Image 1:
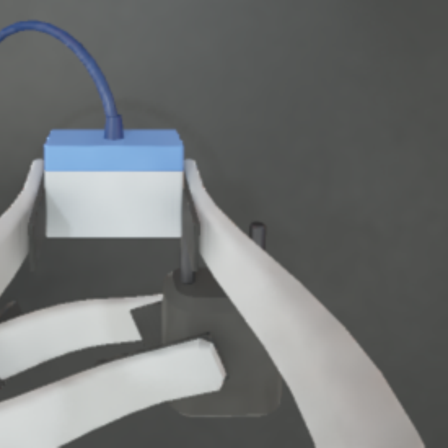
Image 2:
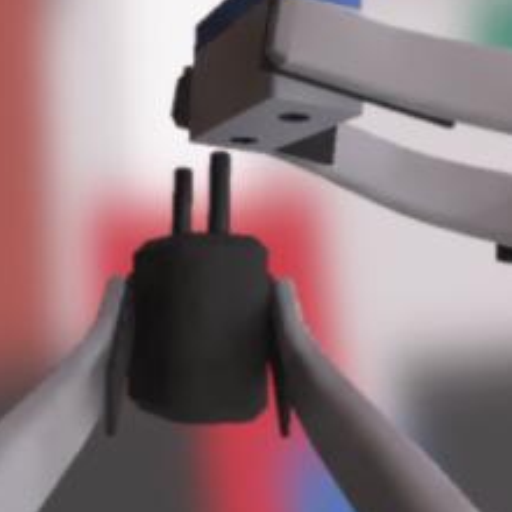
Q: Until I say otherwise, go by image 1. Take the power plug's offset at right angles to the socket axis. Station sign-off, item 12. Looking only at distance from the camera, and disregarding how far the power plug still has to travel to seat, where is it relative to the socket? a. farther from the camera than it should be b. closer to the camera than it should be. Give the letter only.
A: a

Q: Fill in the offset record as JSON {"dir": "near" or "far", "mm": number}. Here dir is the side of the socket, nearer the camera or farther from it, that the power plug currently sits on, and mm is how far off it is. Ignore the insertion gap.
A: {"dir": "far", "mm": 3.4}

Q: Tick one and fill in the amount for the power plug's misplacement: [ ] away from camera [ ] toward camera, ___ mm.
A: Away from camera, 3.4 mm

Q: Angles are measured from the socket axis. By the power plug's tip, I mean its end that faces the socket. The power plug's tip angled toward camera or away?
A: away

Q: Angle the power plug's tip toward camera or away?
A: toward

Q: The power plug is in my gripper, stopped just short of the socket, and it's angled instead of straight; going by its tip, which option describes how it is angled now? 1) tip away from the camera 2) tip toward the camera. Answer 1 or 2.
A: 1

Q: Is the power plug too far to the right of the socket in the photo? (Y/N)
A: Y
